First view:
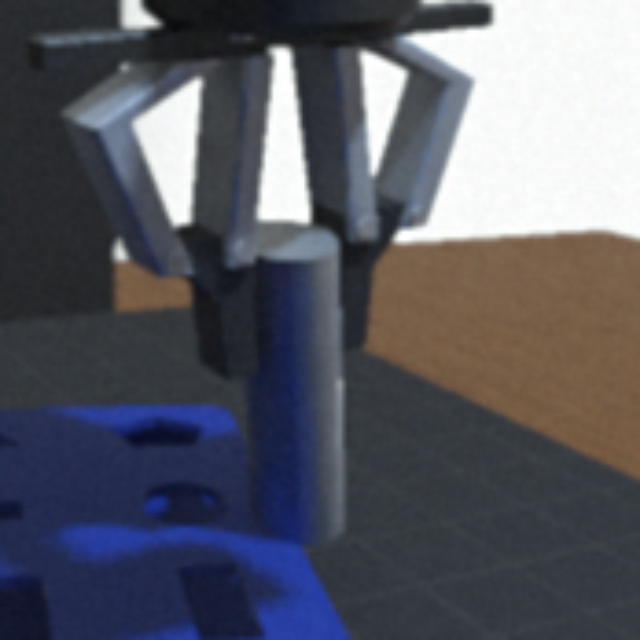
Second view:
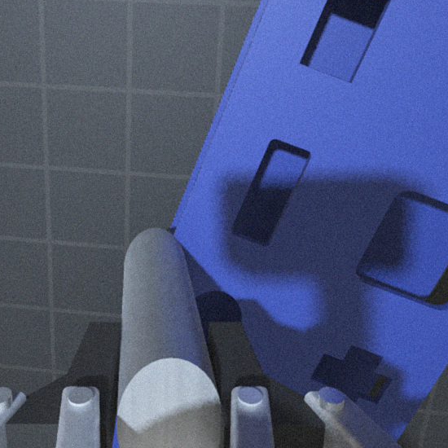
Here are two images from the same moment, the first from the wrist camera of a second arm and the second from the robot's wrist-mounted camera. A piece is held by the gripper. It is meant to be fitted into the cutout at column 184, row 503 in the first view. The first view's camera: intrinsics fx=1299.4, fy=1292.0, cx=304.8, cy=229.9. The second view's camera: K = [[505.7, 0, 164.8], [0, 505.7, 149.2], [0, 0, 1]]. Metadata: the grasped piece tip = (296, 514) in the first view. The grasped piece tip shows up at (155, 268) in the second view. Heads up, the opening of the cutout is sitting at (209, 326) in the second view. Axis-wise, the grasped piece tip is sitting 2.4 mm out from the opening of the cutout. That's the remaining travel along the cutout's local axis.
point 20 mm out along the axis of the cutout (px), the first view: (187, 426)
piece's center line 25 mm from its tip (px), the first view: (292, 422)
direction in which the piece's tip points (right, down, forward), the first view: [0.03, 0.94, 0.35]
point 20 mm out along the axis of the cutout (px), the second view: (207, 367)
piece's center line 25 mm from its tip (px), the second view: (158, 306)
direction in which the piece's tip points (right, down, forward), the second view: [-0.06, -0.19, 0.98]
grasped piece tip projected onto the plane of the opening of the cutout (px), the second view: (156, 265)
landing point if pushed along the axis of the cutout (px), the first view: (295, 523)
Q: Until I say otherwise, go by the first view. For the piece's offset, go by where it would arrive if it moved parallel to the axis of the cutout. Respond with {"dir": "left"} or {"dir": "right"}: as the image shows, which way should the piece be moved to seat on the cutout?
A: {"dir": "left"}
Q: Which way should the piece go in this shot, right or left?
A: It should go left.
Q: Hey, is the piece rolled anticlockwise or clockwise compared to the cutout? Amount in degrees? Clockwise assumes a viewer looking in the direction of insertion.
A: 20 degrees anticlockwise
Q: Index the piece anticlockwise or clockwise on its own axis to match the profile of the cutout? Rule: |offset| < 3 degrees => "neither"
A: clockwise
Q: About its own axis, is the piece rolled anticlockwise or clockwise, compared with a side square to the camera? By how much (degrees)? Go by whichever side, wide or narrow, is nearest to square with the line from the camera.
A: 31 degrees anticlockwise
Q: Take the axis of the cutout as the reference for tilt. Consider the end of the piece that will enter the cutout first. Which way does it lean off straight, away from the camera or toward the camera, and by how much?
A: Away from the camera, 10°
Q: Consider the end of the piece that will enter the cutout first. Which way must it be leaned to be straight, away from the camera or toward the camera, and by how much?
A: Toward the camera, 10°
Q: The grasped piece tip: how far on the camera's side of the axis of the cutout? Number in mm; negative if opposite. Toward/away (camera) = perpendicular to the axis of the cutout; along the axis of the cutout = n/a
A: 10
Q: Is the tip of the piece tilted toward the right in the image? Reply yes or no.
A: yes
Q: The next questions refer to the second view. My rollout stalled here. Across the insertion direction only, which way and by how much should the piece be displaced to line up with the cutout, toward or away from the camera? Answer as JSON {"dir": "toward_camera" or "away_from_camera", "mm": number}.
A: {"dir": "away_from_camera", "mm": 20}
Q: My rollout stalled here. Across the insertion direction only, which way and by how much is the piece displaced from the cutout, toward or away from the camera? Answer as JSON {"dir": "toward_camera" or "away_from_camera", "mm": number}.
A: {"dir": "toward_camera", "mm": 20}
